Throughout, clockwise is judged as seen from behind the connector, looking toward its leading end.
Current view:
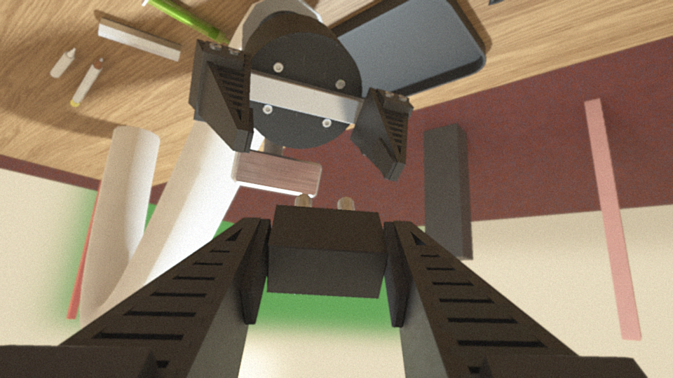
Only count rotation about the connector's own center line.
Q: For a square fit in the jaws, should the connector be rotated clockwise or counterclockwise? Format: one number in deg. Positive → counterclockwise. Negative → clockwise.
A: +5.0
